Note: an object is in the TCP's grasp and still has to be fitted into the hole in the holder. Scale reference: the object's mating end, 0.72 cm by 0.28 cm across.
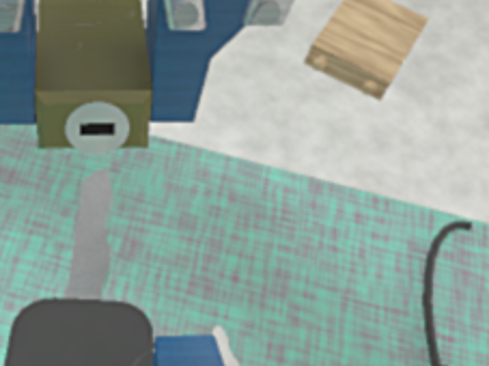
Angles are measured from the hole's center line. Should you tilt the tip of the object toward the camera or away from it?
away
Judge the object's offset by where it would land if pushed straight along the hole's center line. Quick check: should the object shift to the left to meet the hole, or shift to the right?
It should shift to the left.
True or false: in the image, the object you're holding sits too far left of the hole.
False
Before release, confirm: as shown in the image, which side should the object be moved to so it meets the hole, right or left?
Left
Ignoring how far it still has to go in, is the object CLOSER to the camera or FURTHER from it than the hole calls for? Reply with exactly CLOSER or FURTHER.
FURTHER
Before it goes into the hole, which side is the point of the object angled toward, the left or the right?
It's angled toward the right.
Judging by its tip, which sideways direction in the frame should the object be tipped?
Left
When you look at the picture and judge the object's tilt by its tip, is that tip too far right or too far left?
The tip is too far right.
